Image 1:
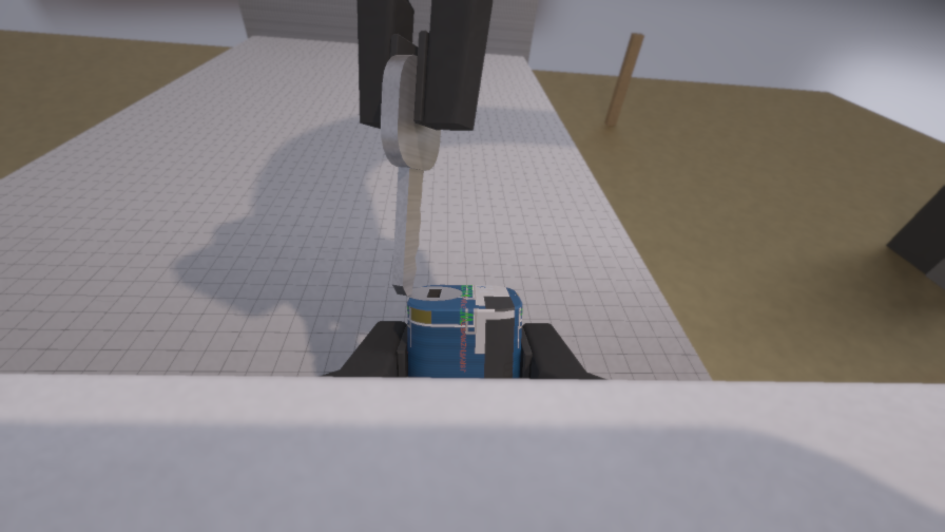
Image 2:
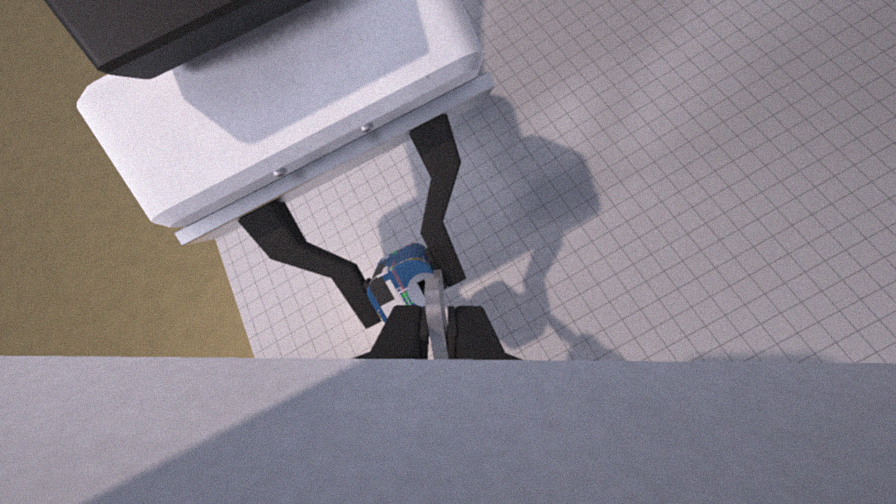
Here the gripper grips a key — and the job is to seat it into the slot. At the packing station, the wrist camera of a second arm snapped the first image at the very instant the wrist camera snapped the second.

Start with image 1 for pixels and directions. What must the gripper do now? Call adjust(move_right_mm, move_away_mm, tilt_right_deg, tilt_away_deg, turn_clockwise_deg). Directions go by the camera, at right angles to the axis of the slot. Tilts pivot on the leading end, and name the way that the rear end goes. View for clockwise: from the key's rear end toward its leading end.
adjust(7.4, 1.3, -4, 1, -18)
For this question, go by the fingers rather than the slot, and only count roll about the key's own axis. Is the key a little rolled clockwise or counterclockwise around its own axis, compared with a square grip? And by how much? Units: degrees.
Counterclockwise, 10 degrees
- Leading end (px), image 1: [404, 294]
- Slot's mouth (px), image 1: [434, 293]
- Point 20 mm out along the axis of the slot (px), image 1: [434, 212]
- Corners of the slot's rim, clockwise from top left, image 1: [429, 289], [441, 289], [439, 297], [426, 297]
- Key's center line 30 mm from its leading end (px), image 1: [411, 168]
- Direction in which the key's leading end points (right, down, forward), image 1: [-0.09, 0.98, 0.18]
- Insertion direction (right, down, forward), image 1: [-0.02, 0.98, 0.18]
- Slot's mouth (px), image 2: [425, 289]
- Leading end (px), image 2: [438, 277]
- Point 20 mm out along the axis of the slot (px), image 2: [426, 307]
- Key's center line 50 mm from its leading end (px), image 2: [437, 335]
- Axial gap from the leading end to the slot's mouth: 0 mm
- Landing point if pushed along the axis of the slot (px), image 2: [438, 276]
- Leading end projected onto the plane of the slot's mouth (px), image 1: [404, 295]
